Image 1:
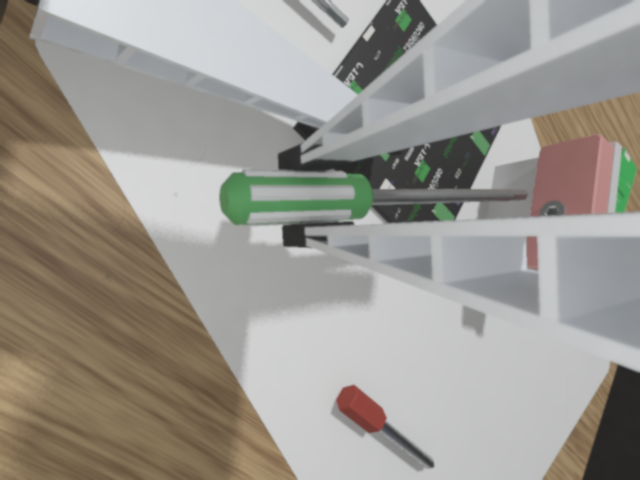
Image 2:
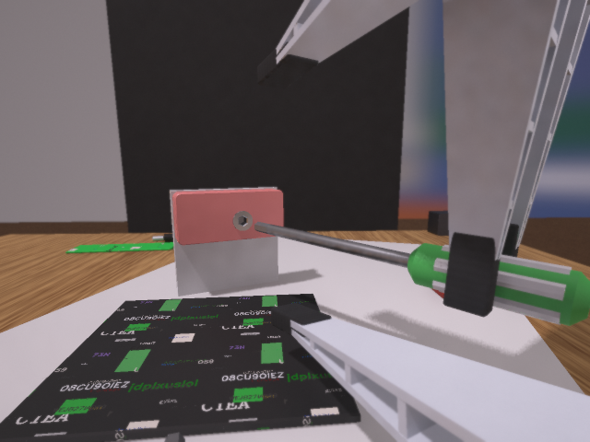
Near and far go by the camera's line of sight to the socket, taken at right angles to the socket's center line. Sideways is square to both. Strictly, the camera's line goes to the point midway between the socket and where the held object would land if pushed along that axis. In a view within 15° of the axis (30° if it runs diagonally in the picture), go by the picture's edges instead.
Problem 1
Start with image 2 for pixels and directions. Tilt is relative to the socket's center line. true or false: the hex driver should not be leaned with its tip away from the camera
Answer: false
